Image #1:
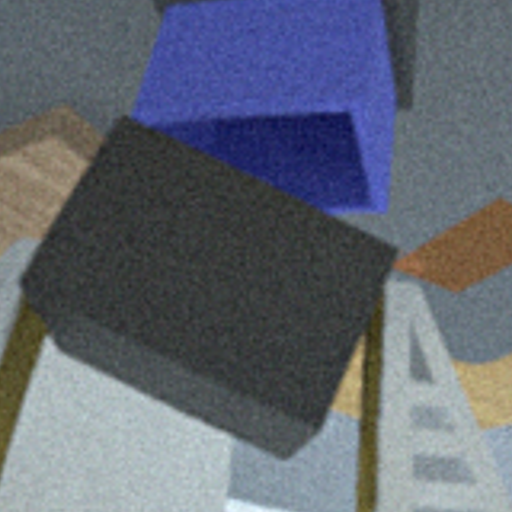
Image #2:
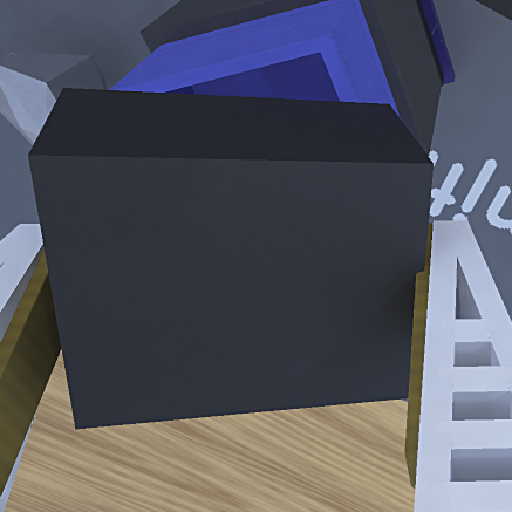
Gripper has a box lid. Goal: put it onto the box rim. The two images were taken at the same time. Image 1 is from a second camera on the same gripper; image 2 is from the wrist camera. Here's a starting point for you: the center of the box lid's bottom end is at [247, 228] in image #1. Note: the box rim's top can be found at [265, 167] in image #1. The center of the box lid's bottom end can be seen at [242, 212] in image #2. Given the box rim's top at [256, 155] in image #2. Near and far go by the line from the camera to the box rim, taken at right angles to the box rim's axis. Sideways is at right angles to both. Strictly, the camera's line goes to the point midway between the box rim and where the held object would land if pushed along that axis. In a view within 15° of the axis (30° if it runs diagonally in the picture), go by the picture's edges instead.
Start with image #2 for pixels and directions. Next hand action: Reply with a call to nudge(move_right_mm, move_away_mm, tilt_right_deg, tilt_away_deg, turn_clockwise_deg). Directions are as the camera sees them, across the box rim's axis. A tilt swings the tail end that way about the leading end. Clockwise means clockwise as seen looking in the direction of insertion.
nudge(-2.3, -1.8, -12, 15, -23)

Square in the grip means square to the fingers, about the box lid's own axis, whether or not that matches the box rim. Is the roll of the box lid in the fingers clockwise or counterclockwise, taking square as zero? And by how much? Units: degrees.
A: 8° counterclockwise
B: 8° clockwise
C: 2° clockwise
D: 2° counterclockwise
B
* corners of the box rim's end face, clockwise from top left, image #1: [130, 118], [364, 102], [387, 212], [189, 219]
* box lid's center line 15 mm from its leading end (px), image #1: [201, 317]
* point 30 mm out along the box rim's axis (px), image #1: [238, 342]
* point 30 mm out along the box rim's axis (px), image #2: [195, 257]
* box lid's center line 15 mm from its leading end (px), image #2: [248, 257]
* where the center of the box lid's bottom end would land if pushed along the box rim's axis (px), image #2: [265, 172]
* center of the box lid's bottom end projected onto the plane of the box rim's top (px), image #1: [260, 155]

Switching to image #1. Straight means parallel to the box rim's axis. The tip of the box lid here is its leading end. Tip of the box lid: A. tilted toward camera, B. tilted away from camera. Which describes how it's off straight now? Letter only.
A

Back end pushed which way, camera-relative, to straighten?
Toward the camera.
